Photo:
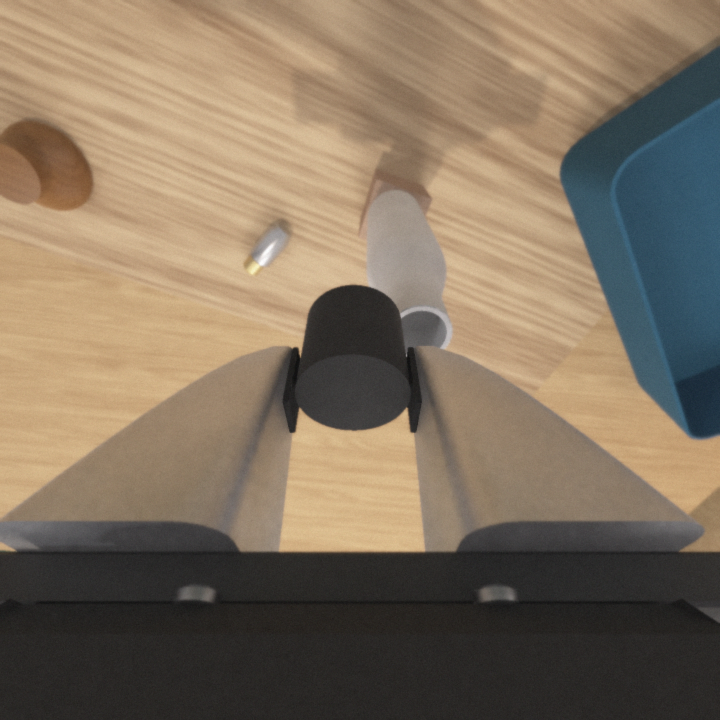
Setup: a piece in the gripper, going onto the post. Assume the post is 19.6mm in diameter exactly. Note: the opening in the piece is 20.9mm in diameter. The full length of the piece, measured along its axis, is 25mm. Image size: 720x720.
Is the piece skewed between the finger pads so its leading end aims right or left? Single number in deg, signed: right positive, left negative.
0
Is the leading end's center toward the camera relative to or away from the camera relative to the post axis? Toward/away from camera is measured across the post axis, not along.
Toward
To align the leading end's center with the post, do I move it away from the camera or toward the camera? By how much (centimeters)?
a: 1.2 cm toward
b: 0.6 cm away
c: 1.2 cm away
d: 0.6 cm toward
c
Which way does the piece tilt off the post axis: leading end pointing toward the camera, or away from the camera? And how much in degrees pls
Toward, 9°
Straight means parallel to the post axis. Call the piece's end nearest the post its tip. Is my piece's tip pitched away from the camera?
No.
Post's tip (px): (419, 334)
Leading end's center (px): (354, 324)
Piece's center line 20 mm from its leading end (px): (353, 380)
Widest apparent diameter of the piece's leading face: 94 px
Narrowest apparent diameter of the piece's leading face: 74 px
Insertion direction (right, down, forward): [0.02, -0.57, 0.82]
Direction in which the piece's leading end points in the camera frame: [0.00, -0.69, 0.72]
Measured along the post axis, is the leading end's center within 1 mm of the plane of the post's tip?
No
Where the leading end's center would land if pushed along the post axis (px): (355, 306)
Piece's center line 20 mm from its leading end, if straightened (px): (350, 369)
